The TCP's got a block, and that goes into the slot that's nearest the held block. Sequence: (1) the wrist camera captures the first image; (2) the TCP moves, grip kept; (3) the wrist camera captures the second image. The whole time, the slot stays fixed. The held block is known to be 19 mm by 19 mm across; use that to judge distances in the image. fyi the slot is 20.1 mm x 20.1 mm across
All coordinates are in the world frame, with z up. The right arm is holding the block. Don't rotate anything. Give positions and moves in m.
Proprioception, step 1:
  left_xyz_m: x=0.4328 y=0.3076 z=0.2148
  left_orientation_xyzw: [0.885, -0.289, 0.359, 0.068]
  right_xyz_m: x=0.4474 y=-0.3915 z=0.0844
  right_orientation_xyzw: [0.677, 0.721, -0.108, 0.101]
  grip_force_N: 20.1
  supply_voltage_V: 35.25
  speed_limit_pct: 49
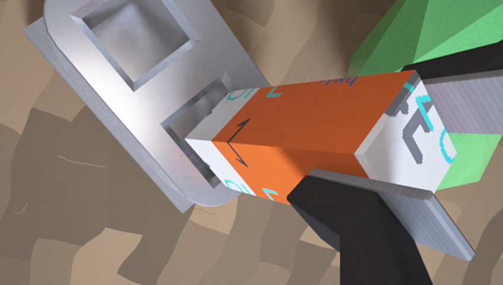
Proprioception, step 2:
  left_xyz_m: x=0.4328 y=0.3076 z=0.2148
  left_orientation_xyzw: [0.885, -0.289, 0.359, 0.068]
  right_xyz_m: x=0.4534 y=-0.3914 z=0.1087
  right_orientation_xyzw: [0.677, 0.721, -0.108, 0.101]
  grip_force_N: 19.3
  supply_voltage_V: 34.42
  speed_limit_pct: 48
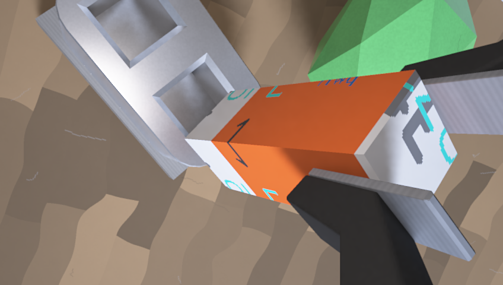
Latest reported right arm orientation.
[0.677, 0.721, -0.108, 0.101]
